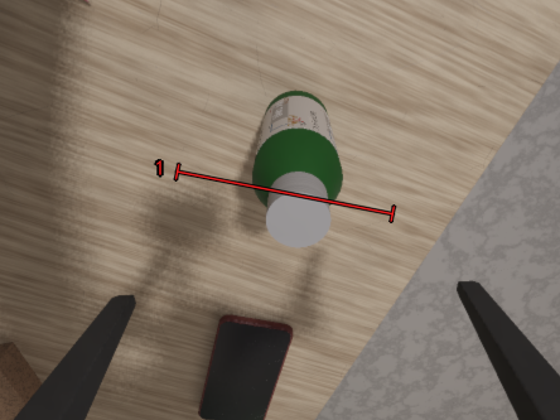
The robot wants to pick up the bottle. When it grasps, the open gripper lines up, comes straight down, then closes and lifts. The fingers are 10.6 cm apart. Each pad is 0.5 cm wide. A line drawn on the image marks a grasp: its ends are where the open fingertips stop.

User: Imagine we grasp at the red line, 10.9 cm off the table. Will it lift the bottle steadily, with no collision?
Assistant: Yes.
